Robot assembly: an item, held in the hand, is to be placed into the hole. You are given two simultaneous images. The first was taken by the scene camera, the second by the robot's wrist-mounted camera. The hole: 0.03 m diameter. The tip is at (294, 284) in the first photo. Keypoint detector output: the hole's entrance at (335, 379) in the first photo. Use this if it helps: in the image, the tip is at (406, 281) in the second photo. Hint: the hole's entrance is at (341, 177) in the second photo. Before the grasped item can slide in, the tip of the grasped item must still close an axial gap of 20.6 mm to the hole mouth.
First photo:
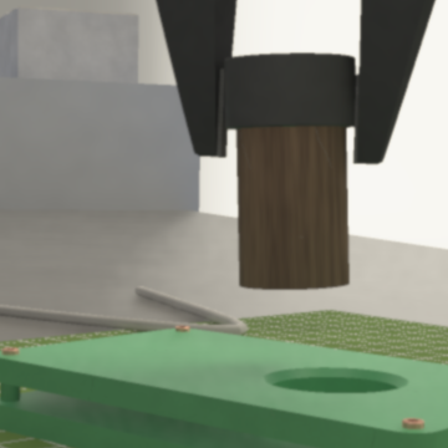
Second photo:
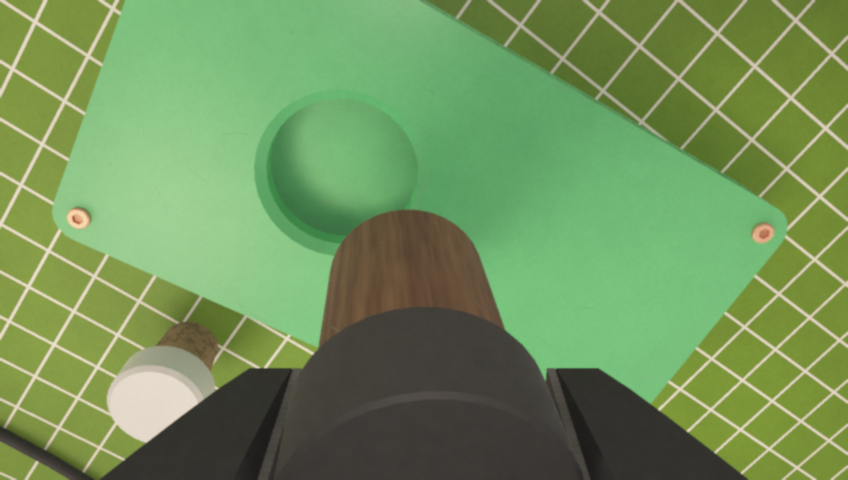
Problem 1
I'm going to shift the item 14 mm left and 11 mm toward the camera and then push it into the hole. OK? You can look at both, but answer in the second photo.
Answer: Not yet. Tilt the item's rear end 2 deg left, pivoting on its tip. Then make that move, and guide it straight in.
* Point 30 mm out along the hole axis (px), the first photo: (338, 251)
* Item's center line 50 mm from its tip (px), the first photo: (290, 77)
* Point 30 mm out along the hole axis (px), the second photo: (324, 236)
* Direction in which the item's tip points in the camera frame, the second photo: [-0.07, -0.39, 0.92]
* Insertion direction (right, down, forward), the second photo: [-0.02, -0.39, 0.92]
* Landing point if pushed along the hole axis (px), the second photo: (406, 236)
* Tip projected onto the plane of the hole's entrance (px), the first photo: (292, 368)

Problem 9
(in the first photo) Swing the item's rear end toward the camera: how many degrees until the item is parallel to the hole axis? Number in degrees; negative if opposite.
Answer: 0
